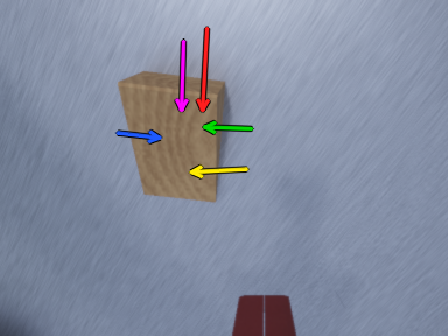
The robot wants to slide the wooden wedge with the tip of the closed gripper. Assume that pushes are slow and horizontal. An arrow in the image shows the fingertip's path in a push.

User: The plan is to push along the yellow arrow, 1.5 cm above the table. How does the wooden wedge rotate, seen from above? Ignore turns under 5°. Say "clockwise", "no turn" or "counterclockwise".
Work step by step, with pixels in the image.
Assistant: The push goes from [246, 169] to [191, 172].
In the image, it goes mostly left.
The center of mass is at [178, 128].
The push's line passes below the center of mass.
Pushing left, below the center of mass, turns it clockwise.
Answer: clockwise
